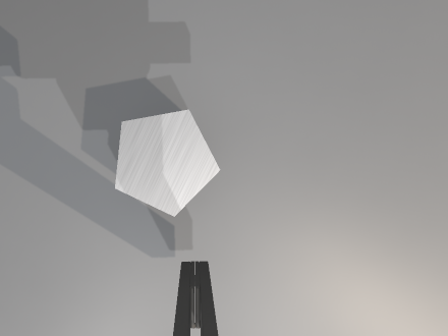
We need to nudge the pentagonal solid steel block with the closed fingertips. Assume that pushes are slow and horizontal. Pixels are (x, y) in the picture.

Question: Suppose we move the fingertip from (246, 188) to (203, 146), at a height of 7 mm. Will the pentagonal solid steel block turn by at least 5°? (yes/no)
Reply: yes
